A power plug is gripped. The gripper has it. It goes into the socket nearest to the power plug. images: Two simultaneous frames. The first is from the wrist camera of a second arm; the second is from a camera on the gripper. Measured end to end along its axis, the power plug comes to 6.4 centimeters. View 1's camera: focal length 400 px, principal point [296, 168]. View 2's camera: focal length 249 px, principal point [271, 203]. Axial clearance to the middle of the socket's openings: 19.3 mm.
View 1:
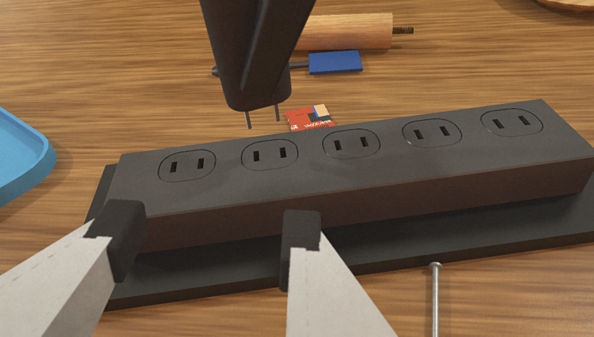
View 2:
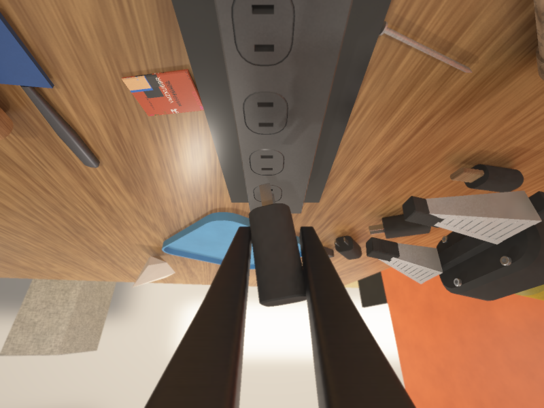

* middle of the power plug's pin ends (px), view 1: [262, 121]
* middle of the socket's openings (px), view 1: [269, 154]
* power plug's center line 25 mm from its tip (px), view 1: [254, 74]
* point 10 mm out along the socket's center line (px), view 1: [266, 137]
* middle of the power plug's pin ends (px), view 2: [266, 189]
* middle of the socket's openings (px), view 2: [266, 163]
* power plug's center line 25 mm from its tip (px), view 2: [273, 227]
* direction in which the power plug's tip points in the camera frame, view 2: [-0.15, -0.87, 0.46]
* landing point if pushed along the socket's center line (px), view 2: [266, 163]
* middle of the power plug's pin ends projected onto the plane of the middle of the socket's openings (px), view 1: [268, 154]
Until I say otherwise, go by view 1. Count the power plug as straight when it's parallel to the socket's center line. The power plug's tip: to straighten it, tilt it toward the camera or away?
Toward, by 9°.
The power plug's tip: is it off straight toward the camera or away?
Away, by 9°.
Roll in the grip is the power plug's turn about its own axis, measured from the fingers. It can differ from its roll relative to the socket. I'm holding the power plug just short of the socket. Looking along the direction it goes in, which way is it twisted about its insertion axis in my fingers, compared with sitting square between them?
Counterclockwise
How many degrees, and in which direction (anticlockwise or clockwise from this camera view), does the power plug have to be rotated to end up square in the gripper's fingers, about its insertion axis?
11°, clockwise
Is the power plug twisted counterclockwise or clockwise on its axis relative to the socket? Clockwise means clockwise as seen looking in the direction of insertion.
counterclockwise
